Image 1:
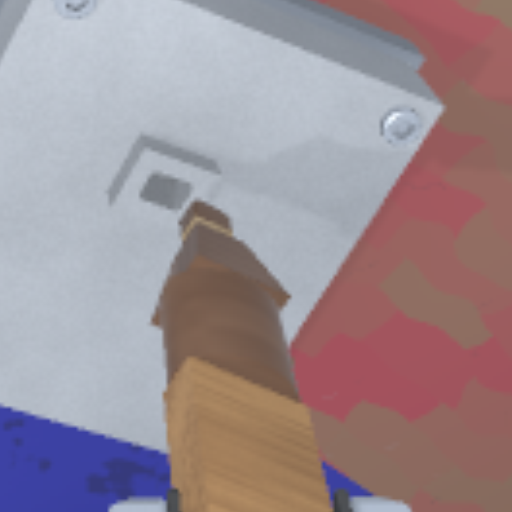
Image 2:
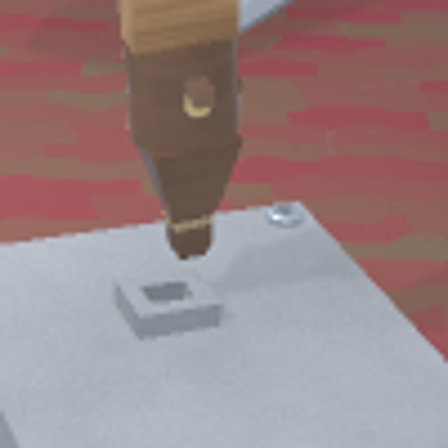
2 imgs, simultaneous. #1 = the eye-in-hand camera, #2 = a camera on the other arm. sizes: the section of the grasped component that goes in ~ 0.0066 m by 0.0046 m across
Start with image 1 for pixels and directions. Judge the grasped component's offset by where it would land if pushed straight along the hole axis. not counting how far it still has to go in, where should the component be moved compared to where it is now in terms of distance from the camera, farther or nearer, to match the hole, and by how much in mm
nearer, 1.5 mm
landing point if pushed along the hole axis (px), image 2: (188, 281)
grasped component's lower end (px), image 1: (202, 211)
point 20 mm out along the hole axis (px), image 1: (192, 275)
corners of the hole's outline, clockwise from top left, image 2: (139, 286), (183, 279), (196, 296), (151, 303)
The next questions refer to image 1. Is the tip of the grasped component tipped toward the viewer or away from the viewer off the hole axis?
away
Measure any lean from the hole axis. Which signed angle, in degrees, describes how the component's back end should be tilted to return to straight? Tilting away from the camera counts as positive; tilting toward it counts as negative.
+3°
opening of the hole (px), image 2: (167, 291)
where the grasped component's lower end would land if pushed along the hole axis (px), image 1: (195, 190)
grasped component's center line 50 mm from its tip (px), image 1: (248, 478)
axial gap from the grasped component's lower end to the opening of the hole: 5.3 mm
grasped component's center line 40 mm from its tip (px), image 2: (180, 26)
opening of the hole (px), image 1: (166, 192)
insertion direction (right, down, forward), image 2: [-0.07, 0.89, 0.46]
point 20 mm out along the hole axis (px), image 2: (174, 179)
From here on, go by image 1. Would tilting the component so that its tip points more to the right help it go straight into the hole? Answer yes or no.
no
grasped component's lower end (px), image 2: (189, 252)
